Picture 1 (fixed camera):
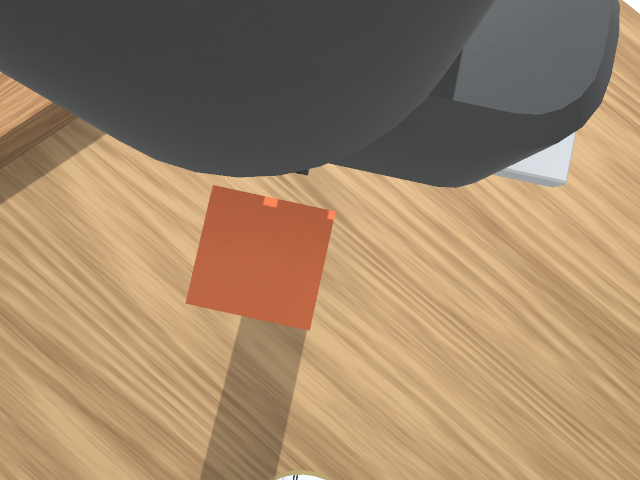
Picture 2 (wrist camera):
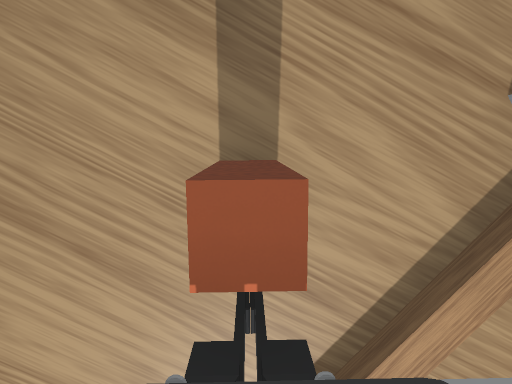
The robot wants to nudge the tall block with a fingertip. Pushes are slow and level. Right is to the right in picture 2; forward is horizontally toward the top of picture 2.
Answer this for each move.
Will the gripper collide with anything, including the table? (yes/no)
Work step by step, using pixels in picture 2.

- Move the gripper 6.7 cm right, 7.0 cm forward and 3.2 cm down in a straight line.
Path of the gripper's tip: (249, 293) to (379, 135)
Height above the table: 7.1 cm to 3.9 cm
After 1.9 cm, a finger hits the tall block at (282, 289).
Answer: yes
